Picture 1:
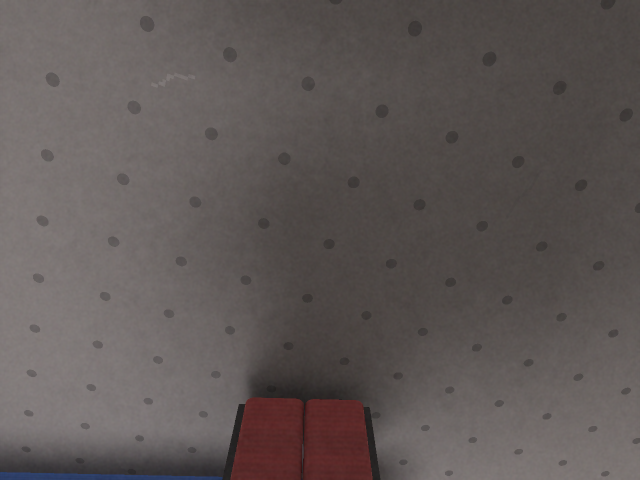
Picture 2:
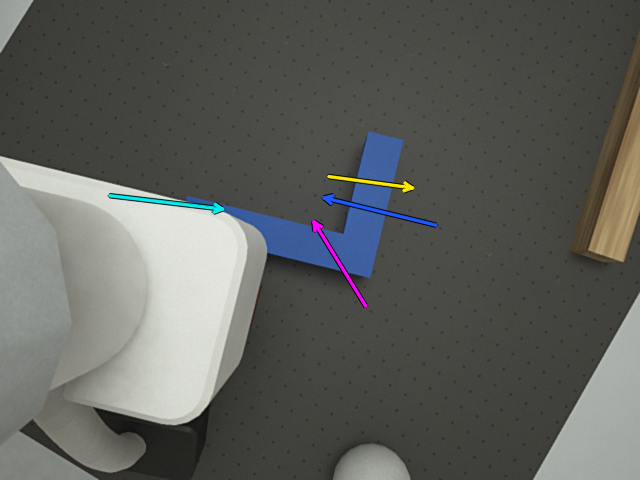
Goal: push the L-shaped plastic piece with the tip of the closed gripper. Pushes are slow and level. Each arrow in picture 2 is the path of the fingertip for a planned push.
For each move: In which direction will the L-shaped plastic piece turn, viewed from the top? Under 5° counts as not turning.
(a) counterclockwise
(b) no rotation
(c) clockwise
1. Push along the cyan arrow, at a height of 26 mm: b
